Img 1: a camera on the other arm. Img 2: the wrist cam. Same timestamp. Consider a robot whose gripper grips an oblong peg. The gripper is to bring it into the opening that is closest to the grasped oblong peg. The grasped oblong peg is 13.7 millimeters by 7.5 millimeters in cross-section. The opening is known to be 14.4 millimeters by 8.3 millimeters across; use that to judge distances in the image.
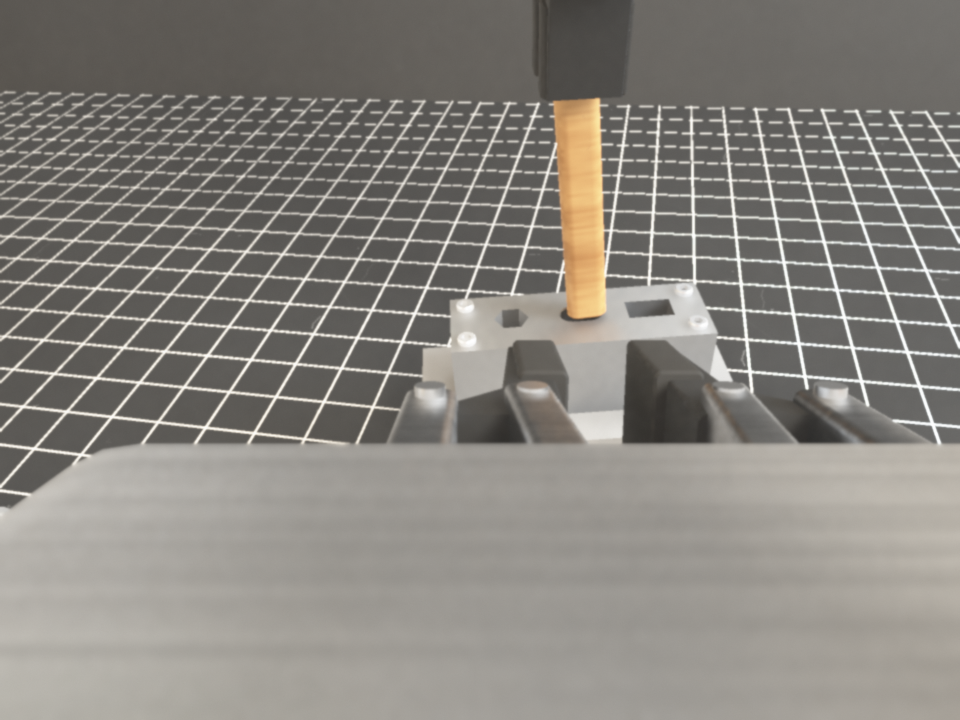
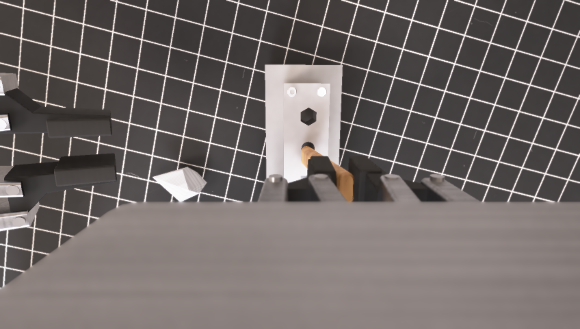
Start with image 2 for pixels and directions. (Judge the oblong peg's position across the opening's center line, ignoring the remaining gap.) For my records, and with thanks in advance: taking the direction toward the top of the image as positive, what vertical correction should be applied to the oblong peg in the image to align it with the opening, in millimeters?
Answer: +2 mm

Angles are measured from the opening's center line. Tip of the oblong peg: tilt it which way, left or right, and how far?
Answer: 5° to the right

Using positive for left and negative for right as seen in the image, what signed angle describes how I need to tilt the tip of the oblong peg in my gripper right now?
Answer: -5°

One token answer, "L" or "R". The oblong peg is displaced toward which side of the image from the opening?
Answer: L

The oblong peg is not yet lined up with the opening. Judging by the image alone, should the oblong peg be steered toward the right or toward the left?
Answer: Toward the right

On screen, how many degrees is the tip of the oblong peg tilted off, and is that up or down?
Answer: 3°, down

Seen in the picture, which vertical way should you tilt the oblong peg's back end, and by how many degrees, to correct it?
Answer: Down, 3°
